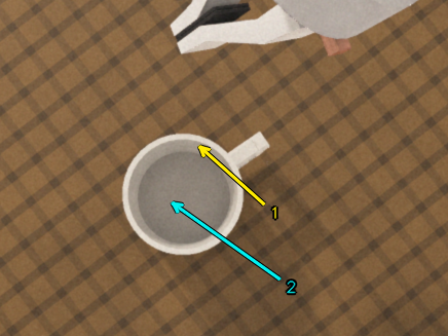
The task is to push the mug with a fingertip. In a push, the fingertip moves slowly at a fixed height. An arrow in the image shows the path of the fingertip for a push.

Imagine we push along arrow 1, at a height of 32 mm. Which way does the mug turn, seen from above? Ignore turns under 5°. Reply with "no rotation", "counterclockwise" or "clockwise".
counterclockwise
